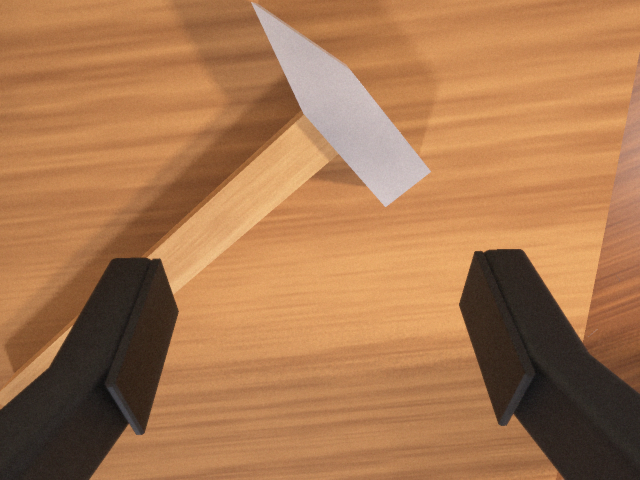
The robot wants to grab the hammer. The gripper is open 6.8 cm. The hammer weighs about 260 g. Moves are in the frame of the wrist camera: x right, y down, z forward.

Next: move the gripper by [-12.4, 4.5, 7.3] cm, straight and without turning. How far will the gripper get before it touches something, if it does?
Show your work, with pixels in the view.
Path of the gripper's tip: [318, 281] to [5, 377]
Height above the table: 9.0 cm to 4.2 cm
Nothing is in the way.
Answer: All the way
